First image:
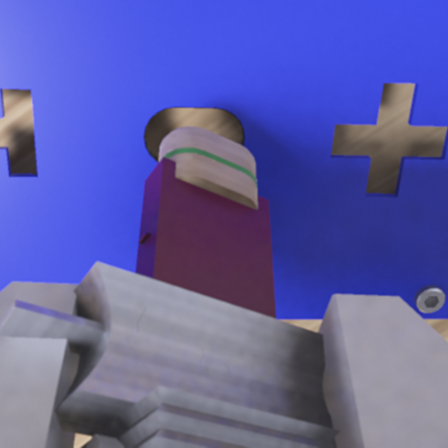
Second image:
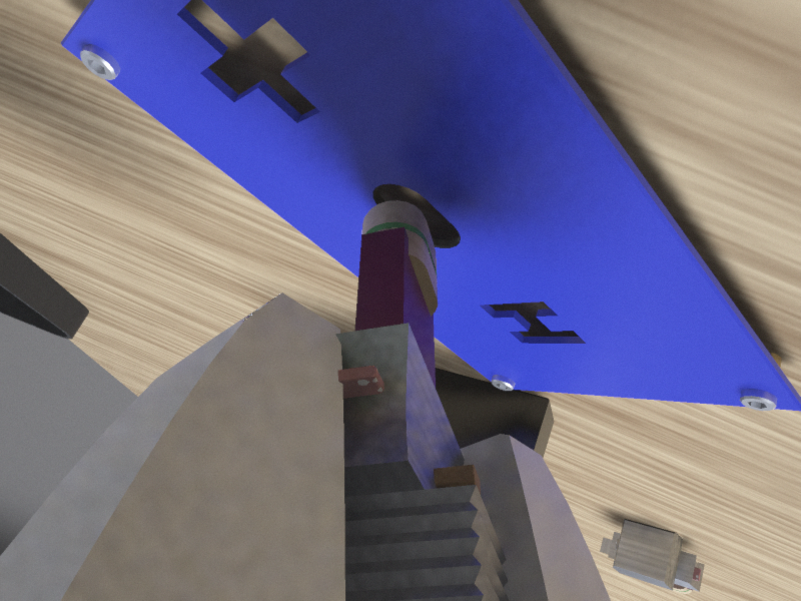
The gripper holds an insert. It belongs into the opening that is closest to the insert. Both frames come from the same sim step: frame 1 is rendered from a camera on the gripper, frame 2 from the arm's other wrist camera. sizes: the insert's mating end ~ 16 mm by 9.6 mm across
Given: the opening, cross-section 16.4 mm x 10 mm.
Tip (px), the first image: (208, 155)
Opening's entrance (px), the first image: (194, 138)
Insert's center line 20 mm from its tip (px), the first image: (206, 257)
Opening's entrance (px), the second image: (417, 217)
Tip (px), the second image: (400, 237)
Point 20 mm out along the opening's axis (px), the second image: (368, 326)
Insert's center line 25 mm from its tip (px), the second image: (398, 376)
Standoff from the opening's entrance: 5.5 mm
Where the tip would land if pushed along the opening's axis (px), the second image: (413, 209)
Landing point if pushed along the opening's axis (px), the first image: (206, 144)
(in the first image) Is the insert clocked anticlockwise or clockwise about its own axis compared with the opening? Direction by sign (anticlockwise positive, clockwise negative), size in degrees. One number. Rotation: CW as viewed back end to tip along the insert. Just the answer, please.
-27
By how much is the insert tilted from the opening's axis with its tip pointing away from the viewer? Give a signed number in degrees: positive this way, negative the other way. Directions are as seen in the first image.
-25
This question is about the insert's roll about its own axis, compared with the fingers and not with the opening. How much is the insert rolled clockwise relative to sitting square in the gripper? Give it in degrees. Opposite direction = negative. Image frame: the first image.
27
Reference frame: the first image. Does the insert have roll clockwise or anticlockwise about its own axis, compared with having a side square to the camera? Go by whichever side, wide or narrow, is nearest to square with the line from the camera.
Clockwise
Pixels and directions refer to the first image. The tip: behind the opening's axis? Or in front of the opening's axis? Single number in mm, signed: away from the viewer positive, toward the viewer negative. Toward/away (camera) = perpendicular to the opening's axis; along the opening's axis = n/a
1.4
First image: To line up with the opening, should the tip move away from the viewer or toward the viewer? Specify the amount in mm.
1.4 mm toward
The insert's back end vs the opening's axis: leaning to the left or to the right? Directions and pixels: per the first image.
Left
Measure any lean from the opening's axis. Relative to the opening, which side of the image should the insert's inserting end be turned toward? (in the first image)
Left
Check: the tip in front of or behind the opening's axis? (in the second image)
In front
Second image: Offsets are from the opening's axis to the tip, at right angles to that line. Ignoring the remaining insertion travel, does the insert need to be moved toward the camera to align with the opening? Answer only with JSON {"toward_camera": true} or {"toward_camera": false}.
{"toward_camera": false}
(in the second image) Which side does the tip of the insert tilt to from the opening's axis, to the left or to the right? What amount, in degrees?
17 degrees left
